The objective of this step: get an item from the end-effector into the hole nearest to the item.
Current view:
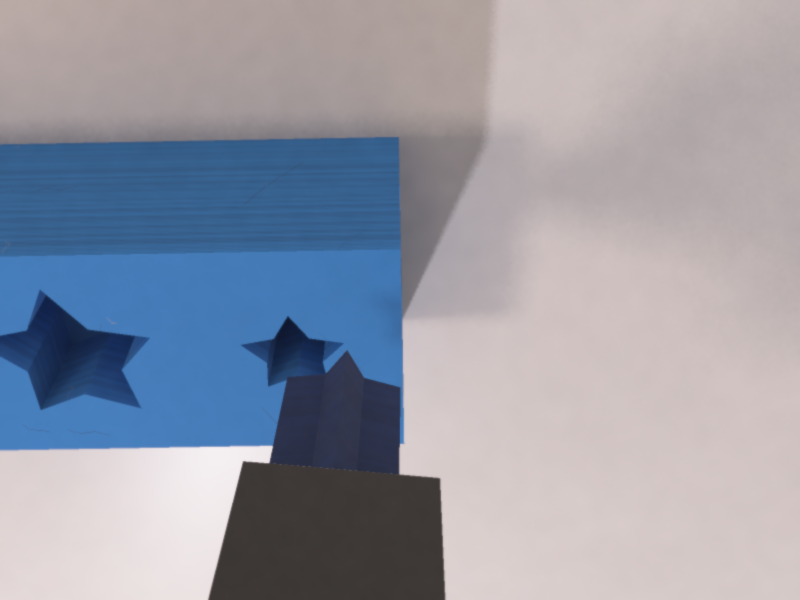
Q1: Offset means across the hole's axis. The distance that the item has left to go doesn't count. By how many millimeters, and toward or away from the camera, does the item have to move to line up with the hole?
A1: 10.9 mm away from the camera.
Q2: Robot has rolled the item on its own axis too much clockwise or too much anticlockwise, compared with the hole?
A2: clockwise
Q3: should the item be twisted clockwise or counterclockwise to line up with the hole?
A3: counterclockwise
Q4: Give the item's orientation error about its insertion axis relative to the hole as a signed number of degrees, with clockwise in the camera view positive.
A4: 7.3°
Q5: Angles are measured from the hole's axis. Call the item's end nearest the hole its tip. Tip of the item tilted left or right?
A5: Right
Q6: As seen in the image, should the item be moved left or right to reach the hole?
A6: Left
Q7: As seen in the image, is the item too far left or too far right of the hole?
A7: Too far right
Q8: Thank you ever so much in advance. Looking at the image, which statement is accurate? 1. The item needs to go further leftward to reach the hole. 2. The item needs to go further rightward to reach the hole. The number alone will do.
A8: 1
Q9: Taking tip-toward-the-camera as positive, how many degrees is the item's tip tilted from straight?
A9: -5.9 degrees
